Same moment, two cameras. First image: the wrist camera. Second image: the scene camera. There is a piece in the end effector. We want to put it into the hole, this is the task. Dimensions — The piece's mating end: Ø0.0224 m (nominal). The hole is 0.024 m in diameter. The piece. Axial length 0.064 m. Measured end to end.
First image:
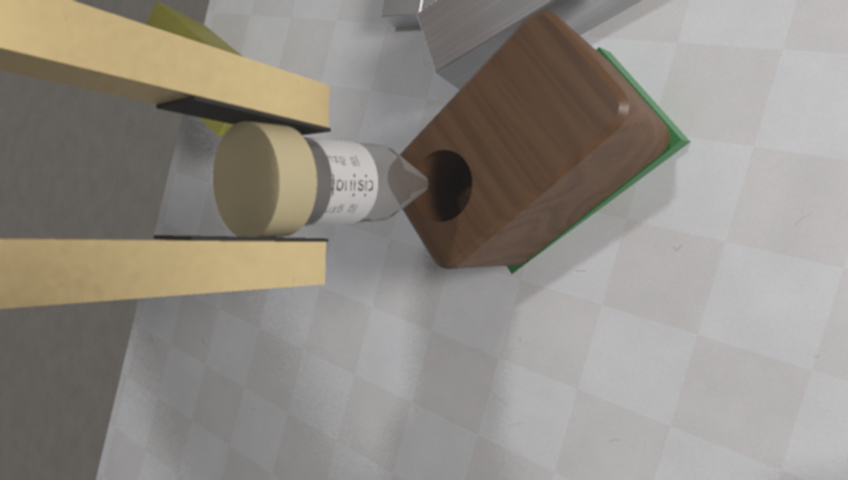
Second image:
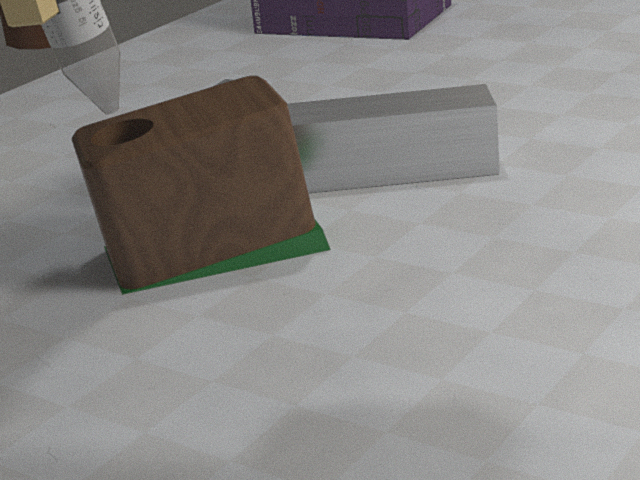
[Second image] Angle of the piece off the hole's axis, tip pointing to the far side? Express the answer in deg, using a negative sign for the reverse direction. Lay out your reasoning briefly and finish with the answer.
If it were straight, the piece would be seen about 71° from end-on
It's seen about 70° from end-on
Its back end leans 71 - 70 = 1° to the near side, so its tip points to the far side
Final answer: 1
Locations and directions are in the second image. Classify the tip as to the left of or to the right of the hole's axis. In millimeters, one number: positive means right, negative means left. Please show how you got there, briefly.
Tip at (111, 110), hole at (122, 131)
Gap along the axis ≈ 8.8 mm
Pushed straight in, it lands at (118, 132)
Its miss has a component of 3.9 px left
Scale that way ≈ 2.69 px/mm
Offset = 3.9 / 2.69 = 1.4 mm
Final answer: -1.4
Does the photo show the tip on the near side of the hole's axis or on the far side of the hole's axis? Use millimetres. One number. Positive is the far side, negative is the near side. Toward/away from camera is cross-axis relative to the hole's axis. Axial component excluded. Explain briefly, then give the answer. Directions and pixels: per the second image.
The second image: tip at (111, 110), hole at (122, 131)
The first image: tip at (421, 183), hole at (441, 185)
Let g be the gap along the axis, d the offset away from the second image's camera, and s the offset to the right in the second image
s ≈ -1.5 mm
In the second image it looks 8.6 mm out along the axis: 0.94 g + 0.34 d = 8.6
In the first image it looks 0.3 mm across the axis (down is positive): -0.71 d - 0.7 s = 0.3
Solving: g = 8.8 mm, d = 1.1 mm
Final answer: 1.1
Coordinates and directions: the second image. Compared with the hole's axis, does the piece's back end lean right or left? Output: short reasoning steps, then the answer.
Tip at (111, 110)
30 mm back along its center line: (81, 38)
If it were straight, that would be at (88, 34)
The difference has a component of 7.9 px left
At about 2.79 px/mm, that's 7.9 / 2.79 = 2.8 mm
Its back end leans asin(2.8 / 30) = 5° that way, so its tip points right
Final answer: Left
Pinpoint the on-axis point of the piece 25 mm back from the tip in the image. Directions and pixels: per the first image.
(365, 182)
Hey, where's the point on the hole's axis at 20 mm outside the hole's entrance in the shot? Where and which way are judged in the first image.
(404, 180)
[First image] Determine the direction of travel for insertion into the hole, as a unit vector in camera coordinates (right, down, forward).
[0.58, 0.01, 0.81]
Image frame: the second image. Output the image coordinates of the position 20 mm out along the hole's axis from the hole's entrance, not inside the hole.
(107, 82)
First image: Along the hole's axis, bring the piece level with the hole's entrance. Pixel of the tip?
(436, 186)
